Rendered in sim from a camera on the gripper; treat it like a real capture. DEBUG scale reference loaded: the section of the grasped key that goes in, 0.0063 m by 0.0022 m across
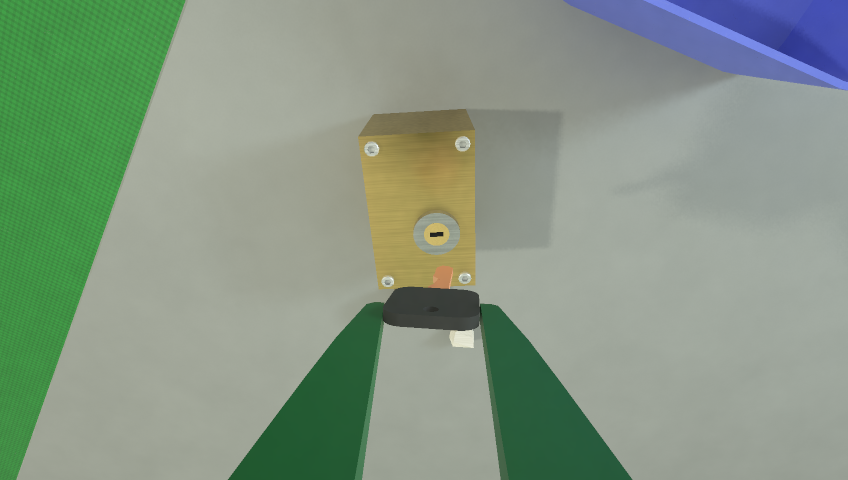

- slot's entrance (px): (436, 234)
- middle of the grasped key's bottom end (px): (444, 268)
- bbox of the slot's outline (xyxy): [429, 231, 443, 237]
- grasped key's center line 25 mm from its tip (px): (439, 286)
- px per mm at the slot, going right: 2.1
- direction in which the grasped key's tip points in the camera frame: [0.12, -0.15, 0.98]
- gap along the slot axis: 43.9 mm
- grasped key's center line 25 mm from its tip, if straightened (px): (447, 309)
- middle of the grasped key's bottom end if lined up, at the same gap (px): (438, 286)
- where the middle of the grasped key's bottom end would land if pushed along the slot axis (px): (441, 219)
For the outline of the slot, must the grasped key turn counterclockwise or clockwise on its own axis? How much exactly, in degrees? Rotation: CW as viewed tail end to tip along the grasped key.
4° counterclockwise
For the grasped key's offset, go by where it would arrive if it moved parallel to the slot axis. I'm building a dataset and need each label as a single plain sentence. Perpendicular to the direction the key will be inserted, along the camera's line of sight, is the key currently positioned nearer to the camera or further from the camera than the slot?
It is positioned nearer to the camera.
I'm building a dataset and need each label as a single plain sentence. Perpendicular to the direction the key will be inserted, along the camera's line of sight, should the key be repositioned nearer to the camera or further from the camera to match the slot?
It should be repositioned further from the camera.
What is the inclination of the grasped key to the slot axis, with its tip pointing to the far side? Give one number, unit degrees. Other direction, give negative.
19
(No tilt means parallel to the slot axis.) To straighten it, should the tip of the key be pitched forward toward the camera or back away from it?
The tip should be pitched forward toward the camera.
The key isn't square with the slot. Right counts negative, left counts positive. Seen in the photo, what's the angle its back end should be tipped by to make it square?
-5°
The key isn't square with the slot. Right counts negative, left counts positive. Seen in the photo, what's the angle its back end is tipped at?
5°
